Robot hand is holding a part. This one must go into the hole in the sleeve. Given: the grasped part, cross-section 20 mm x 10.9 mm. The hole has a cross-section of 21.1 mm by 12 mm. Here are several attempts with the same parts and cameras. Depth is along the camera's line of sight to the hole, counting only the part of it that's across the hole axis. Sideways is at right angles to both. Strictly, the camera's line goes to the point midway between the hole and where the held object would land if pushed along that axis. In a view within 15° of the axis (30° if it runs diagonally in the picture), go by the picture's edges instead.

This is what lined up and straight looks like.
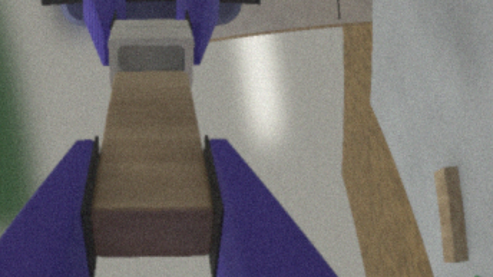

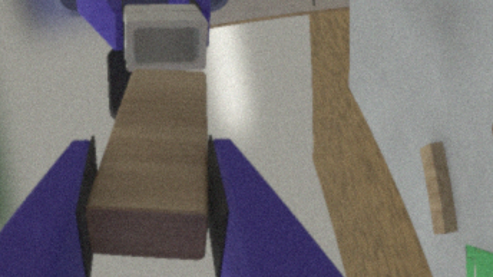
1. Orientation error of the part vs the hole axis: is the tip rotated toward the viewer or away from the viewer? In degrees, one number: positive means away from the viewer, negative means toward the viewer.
3
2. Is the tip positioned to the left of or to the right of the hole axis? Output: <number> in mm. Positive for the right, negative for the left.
-3
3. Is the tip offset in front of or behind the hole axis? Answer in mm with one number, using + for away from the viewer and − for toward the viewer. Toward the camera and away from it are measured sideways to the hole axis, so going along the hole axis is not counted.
2
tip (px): (169, 87)

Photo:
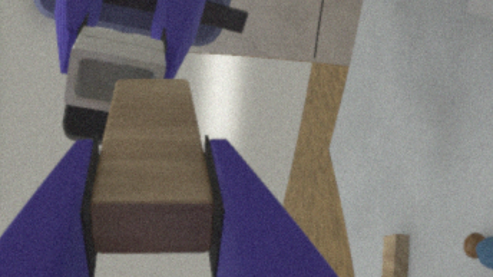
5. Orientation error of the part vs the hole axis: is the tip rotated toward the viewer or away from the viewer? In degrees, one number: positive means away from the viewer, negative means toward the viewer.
3
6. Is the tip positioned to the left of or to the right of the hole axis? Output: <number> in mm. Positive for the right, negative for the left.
11
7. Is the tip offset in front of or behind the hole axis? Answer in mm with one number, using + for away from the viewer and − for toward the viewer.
2
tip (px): (152, 97)

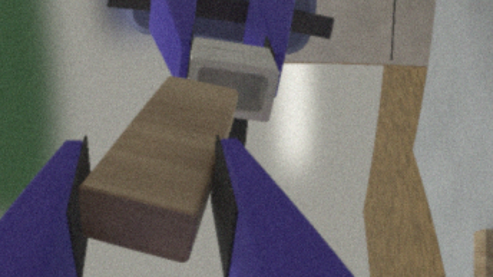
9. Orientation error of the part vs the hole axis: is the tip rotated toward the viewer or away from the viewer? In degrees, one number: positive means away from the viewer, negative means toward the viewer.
3
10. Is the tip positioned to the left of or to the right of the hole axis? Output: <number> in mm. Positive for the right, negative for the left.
-9
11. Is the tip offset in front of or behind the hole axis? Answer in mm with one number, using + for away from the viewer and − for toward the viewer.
-2
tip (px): (200, 100)

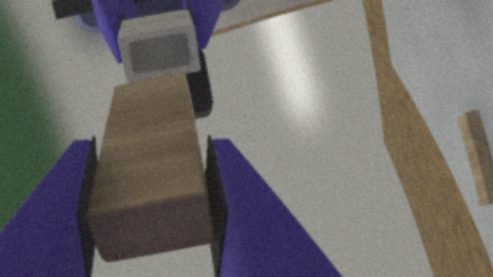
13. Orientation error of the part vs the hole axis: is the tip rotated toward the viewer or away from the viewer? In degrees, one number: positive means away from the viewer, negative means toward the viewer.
3
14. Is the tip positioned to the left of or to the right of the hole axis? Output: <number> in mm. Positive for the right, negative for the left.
-2
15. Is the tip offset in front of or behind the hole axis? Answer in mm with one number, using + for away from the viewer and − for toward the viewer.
0
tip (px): (153, 95)

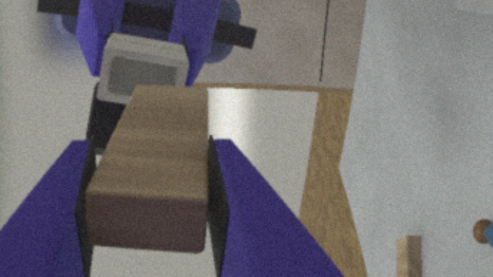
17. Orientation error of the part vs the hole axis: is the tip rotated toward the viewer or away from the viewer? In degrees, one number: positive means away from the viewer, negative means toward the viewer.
1
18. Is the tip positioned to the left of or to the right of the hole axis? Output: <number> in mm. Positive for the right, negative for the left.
8
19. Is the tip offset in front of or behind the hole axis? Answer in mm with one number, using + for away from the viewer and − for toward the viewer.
2
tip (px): (171, 104)

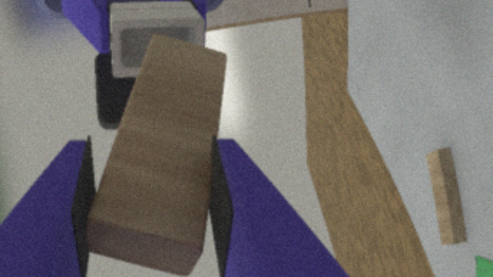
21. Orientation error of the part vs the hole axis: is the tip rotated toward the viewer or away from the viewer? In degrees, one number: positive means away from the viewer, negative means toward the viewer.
-7
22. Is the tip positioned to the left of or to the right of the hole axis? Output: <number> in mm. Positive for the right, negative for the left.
6
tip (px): (186, 59)

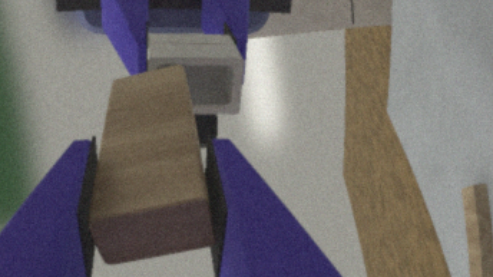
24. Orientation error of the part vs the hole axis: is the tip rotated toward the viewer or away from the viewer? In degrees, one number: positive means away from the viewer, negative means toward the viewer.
0
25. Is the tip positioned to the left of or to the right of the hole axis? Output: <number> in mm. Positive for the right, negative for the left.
-12
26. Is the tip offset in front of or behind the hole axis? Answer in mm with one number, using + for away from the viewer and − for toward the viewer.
-1
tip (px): (151, 89)
